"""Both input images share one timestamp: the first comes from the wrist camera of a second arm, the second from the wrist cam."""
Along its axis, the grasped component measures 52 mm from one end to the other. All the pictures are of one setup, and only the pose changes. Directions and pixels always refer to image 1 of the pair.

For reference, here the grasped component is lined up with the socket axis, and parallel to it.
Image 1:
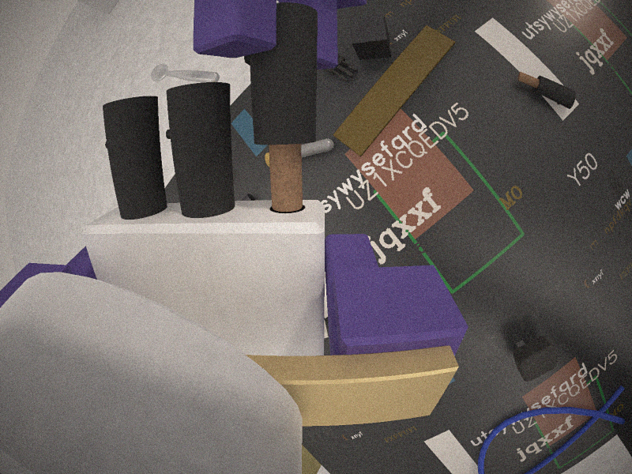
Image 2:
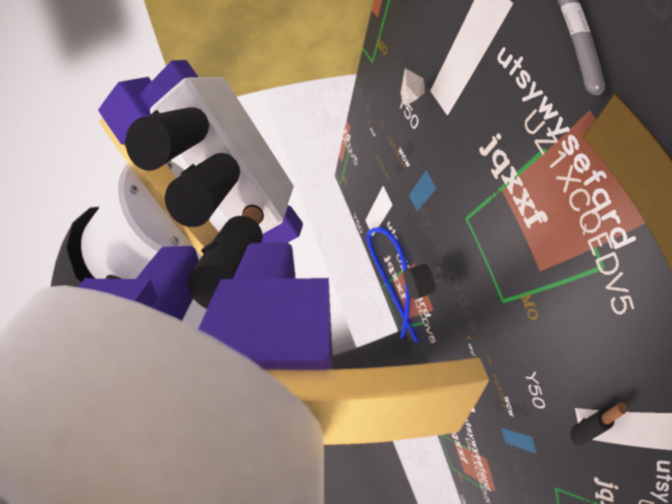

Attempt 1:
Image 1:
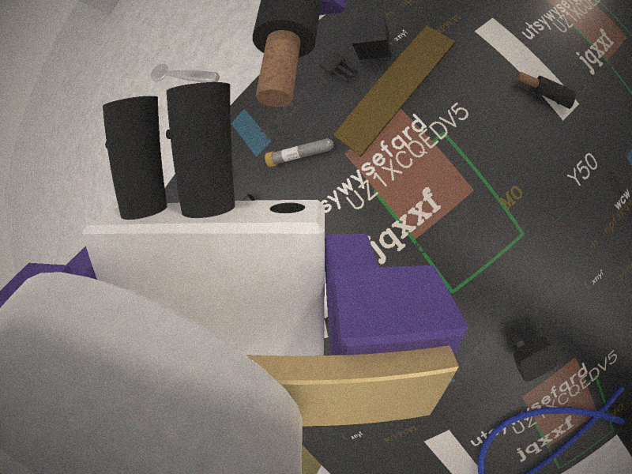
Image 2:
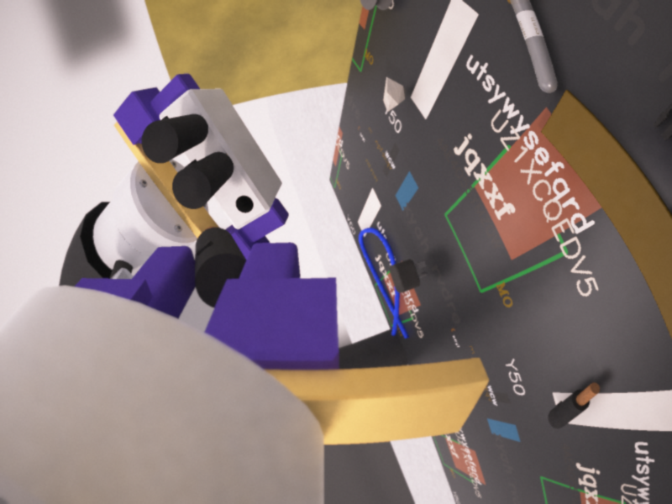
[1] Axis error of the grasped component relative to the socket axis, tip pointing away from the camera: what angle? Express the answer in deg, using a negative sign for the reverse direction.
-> -26
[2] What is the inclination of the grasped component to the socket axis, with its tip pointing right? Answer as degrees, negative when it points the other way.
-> -8
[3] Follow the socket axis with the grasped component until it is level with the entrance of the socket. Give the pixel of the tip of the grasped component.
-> (278, 218)

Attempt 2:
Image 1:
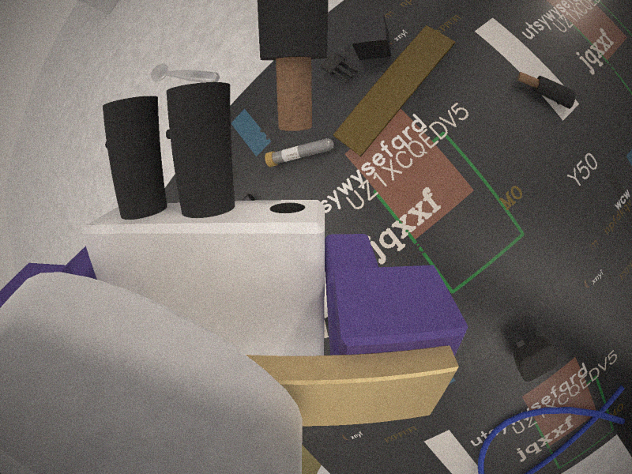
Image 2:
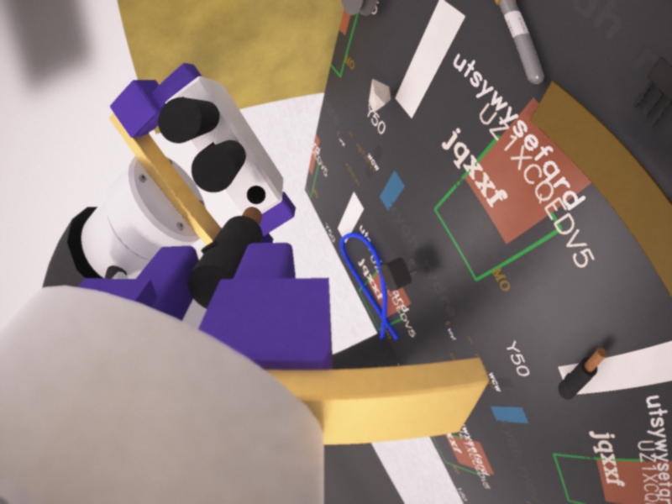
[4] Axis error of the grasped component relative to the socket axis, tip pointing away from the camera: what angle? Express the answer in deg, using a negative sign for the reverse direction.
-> +8
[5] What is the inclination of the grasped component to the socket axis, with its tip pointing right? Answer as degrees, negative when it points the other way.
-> +1
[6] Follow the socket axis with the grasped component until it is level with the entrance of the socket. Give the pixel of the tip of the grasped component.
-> (297, 208)

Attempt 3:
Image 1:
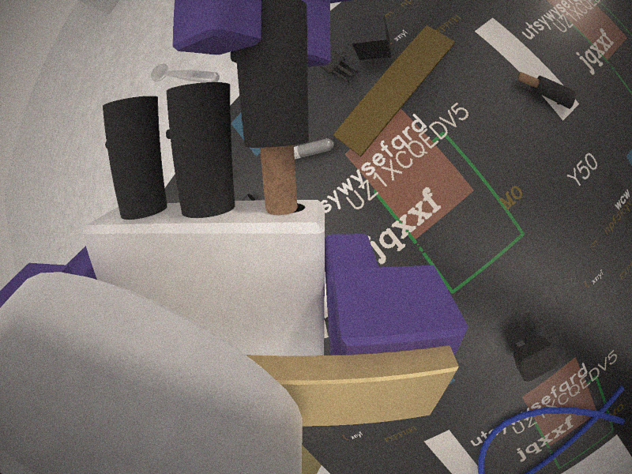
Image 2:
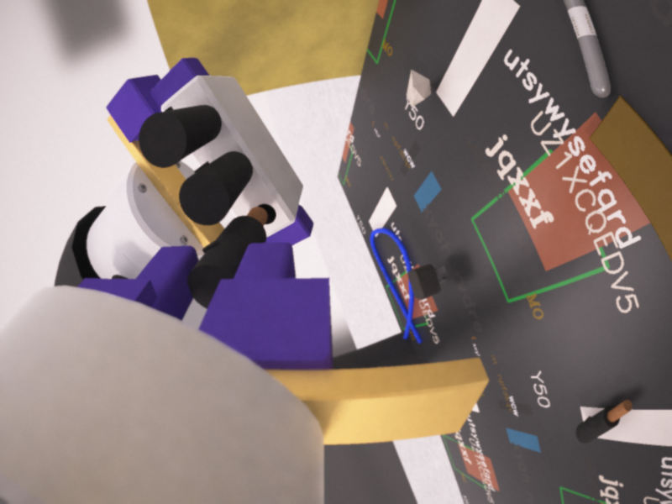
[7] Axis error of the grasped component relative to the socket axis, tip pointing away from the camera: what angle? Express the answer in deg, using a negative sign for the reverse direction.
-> +2
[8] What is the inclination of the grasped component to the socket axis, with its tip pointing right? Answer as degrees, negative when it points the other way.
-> +2
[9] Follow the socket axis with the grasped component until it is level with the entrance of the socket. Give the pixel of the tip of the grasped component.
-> (281, 210)

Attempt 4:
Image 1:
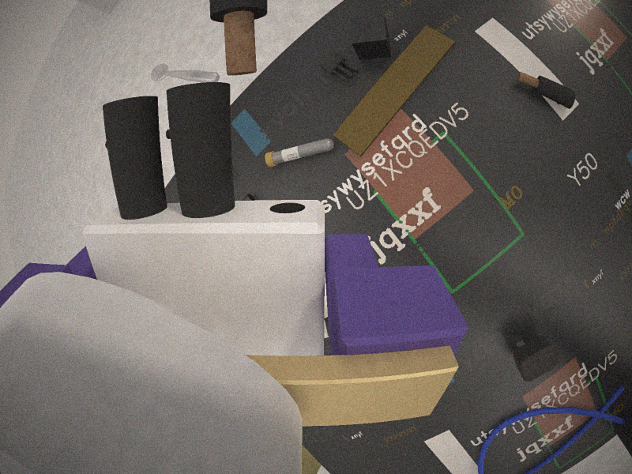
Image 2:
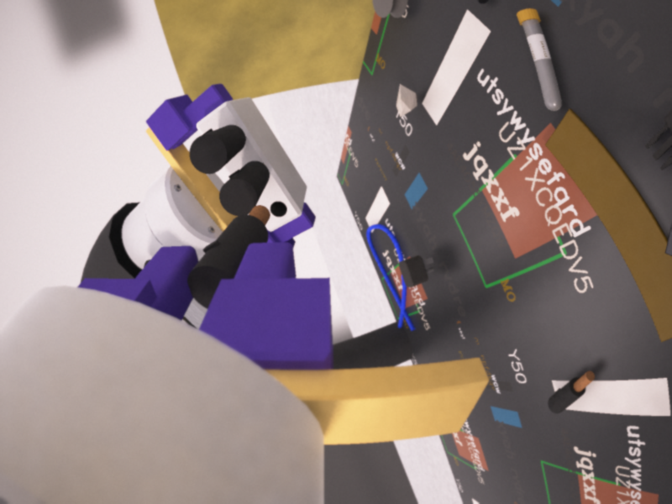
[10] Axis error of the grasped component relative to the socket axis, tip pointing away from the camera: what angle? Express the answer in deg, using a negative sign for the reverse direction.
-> +4
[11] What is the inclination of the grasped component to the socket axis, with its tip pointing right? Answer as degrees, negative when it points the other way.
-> +2
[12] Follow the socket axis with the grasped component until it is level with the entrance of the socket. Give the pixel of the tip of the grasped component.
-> (248, 201)
